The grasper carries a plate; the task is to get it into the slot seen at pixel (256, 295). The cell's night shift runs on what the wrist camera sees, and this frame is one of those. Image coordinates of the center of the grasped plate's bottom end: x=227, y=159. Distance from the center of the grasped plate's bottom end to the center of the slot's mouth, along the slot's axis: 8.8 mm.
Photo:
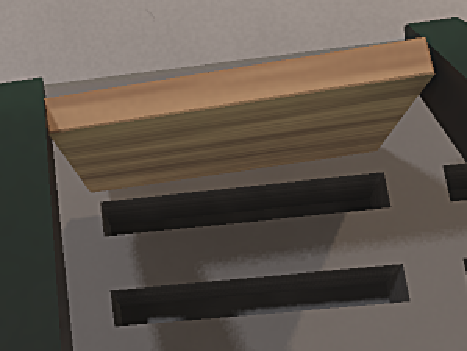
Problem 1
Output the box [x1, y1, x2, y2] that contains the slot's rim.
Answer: [110, 263, 410, 326]

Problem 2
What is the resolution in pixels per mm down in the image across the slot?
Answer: 7.8

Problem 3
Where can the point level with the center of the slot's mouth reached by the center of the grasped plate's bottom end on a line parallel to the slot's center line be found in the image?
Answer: x=227, y=173

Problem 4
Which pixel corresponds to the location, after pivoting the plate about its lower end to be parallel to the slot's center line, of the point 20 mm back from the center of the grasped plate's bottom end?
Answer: x=228, y=120

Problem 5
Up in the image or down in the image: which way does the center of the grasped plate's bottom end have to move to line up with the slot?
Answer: down

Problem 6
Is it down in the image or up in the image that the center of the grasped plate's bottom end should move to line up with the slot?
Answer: down

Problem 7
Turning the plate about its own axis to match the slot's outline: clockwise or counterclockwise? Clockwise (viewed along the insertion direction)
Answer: clockwise

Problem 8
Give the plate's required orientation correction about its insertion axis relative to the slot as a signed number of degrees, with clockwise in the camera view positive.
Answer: 2°

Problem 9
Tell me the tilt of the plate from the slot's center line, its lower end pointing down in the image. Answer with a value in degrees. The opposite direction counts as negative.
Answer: -4

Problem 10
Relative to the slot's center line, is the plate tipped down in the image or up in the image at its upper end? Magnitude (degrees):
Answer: 4 deg down
